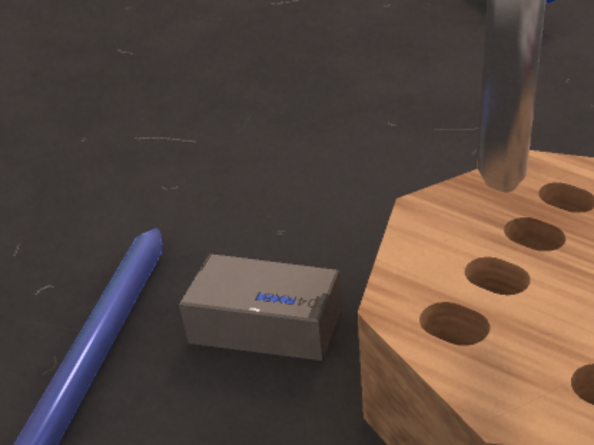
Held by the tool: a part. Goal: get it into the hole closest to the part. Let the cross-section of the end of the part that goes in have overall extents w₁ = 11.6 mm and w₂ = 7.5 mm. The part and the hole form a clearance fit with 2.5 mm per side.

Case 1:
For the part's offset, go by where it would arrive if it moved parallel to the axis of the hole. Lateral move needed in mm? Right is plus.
1 mm

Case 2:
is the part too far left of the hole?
yes

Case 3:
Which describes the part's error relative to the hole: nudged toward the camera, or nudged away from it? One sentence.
It's nudged away from the camera.

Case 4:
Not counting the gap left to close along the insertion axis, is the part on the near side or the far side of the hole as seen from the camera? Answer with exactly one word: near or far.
far

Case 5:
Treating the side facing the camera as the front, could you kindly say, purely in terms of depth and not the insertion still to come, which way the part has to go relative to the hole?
Toward the front
